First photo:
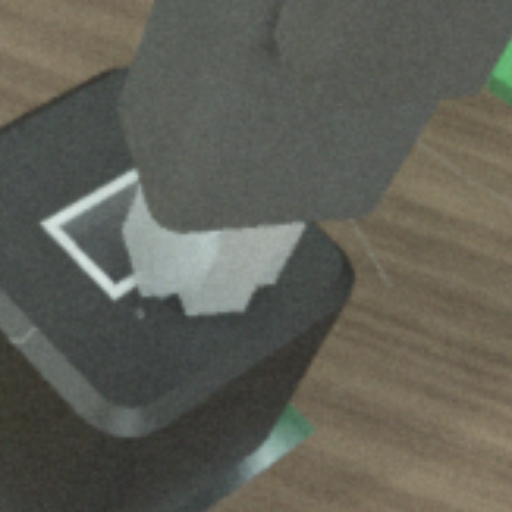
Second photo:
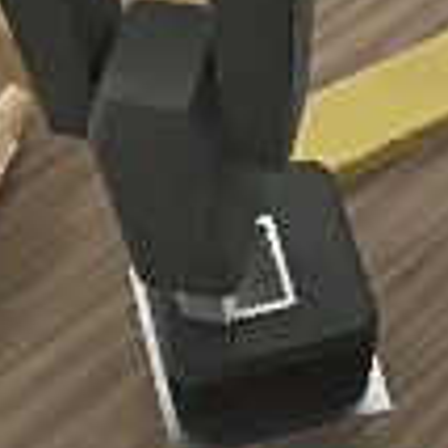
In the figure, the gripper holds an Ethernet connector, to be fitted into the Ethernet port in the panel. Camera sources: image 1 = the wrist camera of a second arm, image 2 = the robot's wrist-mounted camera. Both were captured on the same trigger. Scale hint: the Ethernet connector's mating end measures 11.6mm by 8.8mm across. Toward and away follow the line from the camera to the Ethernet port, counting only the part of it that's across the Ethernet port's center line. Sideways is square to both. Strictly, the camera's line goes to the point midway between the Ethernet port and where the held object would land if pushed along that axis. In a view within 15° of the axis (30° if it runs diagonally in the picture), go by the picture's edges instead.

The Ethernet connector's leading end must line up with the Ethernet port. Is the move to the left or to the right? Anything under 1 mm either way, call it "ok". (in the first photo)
Left

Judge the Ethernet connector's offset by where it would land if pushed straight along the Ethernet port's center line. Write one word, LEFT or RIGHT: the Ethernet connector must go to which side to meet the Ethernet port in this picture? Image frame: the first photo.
LEFT
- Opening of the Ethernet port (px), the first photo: [138, 224]
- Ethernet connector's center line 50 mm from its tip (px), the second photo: [163, 70]
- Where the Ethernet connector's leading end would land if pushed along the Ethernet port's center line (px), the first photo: [195, 262]

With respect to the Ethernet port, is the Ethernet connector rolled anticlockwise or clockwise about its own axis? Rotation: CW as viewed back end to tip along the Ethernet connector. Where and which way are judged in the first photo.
Clockwise
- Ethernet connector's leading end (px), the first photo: [196, 258]
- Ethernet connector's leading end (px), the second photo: [215, 283]

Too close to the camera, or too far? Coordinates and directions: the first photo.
Too close.
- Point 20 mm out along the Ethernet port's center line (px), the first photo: [199, 68]
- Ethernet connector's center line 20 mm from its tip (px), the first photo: [264, 116]
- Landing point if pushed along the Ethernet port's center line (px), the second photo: [215, 285]
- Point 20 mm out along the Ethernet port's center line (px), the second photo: [246, 198]

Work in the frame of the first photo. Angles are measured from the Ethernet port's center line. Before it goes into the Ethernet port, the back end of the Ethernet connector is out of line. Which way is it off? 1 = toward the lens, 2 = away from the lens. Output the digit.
1

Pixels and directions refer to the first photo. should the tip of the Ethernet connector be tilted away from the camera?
no
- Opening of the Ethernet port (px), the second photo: [251, 266]

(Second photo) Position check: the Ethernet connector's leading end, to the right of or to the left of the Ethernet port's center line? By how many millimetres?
Left, 5.4 mm

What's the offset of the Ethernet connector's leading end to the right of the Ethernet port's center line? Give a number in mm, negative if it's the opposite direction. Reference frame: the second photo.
-5.4
